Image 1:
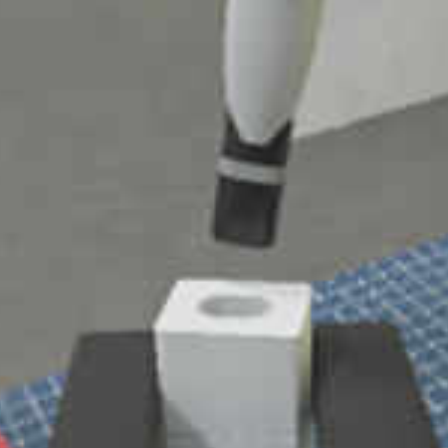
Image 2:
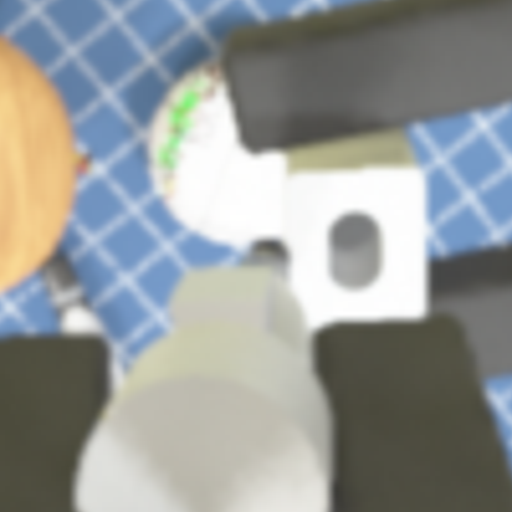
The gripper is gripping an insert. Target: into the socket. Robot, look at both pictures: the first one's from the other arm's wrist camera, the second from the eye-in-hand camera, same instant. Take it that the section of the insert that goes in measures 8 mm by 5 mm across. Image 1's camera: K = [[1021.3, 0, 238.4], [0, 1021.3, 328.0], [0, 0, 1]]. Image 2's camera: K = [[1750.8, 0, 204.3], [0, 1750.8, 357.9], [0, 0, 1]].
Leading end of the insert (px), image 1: (242, 239)
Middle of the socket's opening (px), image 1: (235, 306)
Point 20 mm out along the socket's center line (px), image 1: (227, 139)
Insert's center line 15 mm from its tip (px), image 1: (260, 118)
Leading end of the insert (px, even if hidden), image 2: (269, 275)
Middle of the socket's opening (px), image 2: (354, 251)
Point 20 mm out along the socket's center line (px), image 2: (369, 329)
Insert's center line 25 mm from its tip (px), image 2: (251, 337)
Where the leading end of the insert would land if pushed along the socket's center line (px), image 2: (268, 258)
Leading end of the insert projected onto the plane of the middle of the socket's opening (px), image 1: (244, 275)
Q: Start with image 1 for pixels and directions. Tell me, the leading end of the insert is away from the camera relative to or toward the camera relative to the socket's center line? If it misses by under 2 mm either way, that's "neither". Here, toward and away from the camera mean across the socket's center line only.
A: Away
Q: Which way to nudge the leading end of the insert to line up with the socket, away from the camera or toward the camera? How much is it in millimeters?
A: Toward, 8.6 mm
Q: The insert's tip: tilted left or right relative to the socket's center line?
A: Left
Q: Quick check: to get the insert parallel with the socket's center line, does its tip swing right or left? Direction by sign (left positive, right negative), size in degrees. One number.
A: -10
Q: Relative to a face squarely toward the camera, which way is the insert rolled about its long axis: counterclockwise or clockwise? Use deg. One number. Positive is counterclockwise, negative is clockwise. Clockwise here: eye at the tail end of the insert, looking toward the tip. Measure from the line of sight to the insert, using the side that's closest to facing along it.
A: -6
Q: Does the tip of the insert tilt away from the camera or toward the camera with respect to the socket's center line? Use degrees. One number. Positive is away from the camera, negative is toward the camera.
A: -3
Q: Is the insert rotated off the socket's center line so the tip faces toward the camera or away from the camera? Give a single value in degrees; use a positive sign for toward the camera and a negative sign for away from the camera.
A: 3
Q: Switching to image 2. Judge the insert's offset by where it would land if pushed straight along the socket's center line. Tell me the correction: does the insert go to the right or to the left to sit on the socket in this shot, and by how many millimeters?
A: To the right, 8.6 millimeters
